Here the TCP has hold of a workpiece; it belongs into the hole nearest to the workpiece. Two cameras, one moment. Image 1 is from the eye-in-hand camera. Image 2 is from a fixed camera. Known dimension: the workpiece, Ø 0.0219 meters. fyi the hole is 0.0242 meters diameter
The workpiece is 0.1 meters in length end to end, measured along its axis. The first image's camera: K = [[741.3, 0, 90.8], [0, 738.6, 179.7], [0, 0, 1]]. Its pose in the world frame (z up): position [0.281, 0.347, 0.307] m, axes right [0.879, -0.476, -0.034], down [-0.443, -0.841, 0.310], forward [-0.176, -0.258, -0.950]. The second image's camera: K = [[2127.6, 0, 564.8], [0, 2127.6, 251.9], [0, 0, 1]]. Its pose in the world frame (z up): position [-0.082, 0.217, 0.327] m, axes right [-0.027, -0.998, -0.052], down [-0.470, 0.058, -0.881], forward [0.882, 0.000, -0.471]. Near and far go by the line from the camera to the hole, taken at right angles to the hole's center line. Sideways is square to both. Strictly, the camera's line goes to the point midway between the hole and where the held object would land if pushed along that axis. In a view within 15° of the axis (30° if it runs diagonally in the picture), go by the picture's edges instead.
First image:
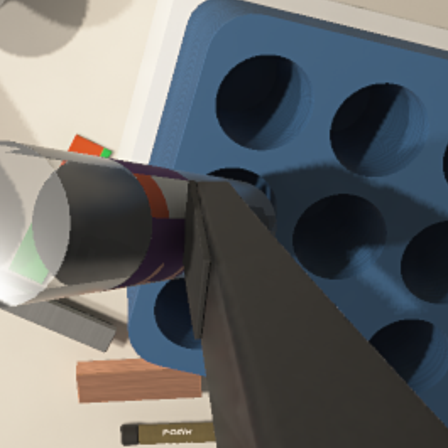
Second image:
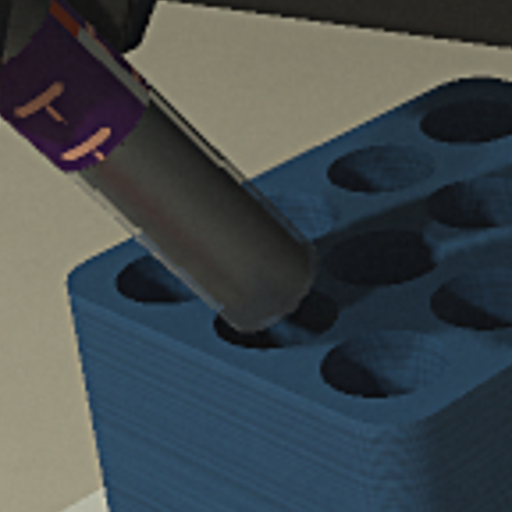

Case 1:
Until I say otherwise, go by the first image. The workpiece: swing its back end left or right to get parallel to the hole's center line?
right
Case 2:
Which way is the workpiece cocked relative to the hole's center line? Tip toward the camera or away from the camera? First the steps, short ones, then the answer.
Tip at (233, 224)
50 mm back along its center line: (153, 223)
If it were straight, that would be at (273, 322)
The difference has a component of 115.1 px toward the camera
At about 4.83 px/mm, that's 115.1 / 4.83 = 23.8 mm
Its back end leans asin(23.8 / 50) = 28° that way, so its tip points away from the camera
=> away
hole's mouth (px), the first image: (230, 211)
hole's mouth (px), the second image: (276, 317)
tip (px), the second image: (276, 288)
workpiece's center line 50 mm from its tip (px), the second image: (102, 123)
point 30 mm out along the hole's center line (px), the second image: (257, 177)
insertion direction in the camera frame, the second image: [0.05, 0.88, 0.47]
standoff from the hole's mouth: 6.5 mm
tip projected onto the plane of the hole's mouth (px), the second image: (280, 317)
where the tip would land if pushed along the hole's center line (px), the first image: (230, 215)
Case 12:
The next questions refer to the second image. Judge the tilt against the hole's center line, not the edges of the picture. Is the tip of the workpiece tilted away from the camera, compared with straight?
Yes
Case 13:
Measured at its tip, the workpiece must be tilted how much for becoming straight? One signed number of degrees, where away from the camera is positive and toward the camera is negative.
-11°
